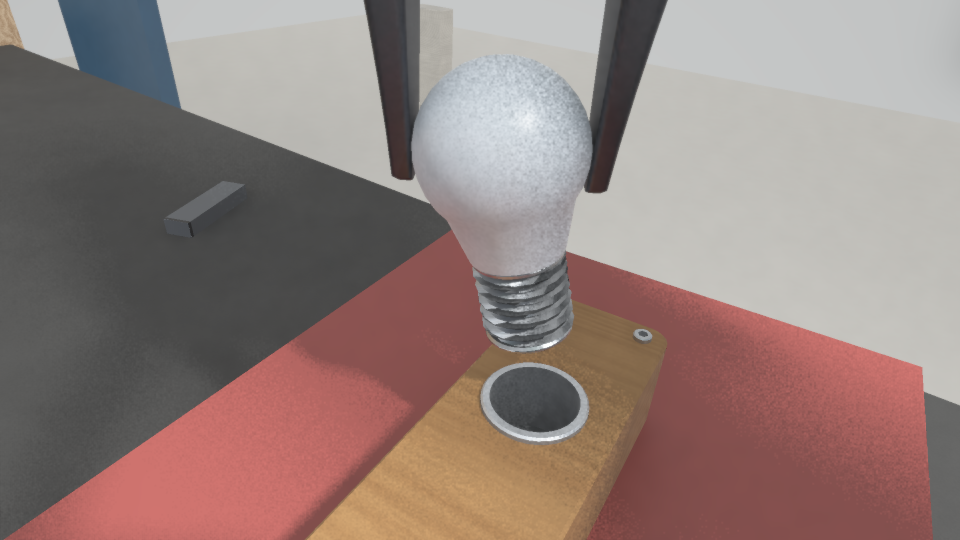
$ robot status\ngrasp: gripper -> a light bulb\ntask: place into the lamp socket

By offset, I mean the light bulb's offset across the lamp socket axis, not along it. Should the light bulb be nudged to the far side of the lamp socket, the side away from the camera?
No
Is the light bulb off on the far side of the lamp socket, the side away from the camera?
Yes
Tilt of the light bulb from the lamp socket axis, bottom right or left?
Right
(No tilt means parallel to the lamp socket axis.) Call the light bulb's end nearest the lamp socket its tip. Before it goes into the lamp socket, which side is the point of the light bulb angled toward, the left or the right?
It's angled toward the right.
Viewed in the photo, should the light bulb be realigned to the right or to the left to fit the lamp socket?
Right
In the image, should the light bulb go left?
No
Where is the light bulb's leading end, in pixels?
[529, 326]
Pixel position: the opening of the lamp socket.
[534, 397]
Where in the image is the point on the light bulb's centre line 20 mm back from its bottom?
[514, 233]
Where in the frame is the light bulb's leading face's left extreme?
[489, 328]
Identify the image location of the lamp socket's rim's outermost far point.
[538, 367]
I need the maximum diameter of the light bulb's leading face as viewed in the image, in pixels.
82
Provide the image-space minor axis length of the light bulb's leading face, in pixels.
50
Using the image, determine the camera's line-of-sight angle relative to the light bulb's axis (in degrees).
53
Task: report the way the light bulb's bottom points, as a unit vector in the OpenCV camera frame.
[0.17, 0.84, 0.52]
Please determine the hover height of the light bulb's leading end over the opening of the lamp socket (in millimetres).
13.1
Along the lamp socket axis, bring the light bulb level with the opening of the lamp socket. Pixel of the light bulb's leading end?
[523, 379]
